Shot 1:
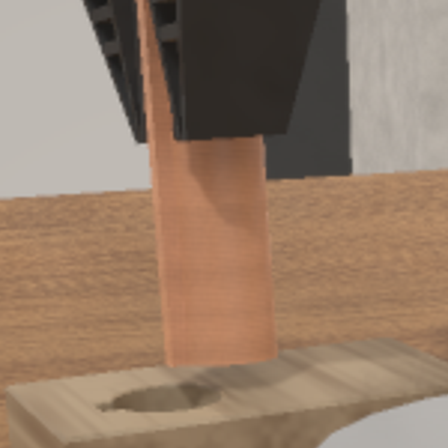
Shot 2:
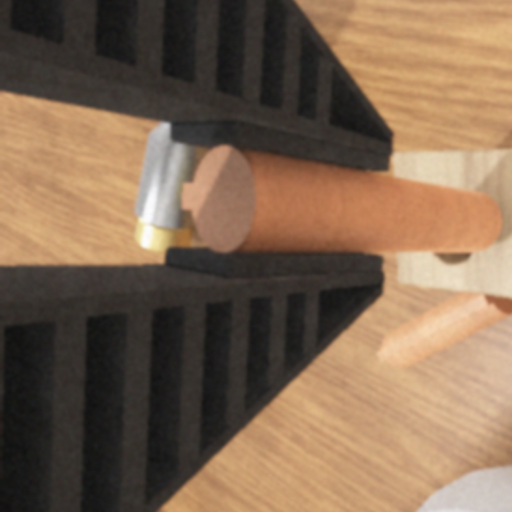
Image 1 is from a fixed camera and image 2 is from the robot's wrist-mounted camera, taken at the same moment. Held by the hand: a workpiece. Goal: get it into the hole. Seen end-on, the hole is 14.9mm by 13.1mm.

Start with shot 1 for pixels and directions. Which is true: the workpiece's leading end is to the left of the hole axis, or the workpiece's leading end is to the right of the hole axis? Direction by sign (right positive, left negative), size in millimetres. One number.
8

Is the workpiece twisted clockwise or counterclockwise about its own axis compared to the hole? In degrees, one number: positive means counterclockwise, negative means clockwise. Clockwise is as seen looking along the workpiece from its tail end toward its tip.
-1.8

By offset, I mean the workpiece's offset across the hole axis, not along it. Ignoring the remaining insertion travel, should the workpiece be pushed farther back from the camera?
No.

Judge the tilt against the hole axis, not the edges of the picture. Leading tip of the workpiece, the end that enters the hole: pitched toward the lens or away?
Toward the lens

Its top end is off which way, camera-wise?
Away from the camera.

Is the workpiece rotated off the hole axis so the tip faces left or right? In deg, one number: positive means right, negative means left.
1.0

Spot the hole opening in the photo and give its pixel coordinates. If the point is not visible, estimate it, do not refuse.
(167, 397)

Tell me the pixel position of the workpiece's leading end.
(230, 359)

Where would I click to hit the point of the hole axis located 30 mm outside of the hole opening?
(149, 137)

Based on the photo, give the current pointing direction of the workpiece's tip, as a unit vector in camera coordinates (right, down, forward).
[0.07, 0.97, 0.22]

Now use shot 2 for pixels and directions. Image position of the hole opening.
(450, 233)

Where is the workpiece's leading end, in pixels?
(476, 222)

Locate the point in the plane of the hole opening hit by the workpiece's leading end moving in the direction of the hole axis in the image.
(485, 221)

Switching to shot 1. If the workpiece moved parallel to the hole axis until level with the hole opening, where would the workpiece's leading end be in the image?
(231, 382)

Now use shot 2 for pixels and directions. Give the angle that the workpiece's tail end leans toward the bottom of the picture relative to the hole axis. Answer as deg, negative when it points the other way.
-5.7

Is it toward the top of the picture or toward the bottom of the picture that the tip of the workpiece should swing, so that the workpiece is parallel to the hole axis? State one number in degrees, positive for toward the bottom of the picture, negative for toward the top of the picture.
-5.7
